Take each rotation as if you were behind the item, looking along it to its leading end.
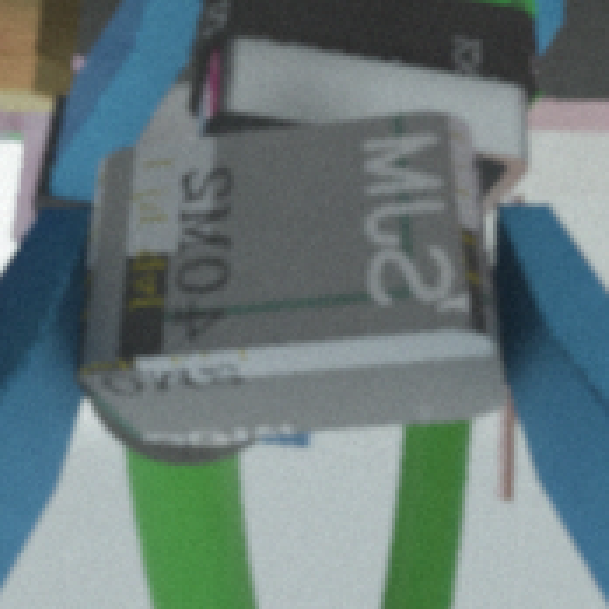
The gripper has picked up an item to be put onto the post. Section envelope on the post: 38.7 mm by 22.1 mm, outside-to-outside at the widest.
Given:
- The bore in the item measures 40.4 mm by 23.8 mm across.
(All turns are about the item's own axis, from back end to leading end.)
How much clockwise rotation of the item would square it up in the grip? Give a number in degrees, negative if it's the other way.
12
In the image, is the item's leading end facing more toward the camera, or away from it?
Away
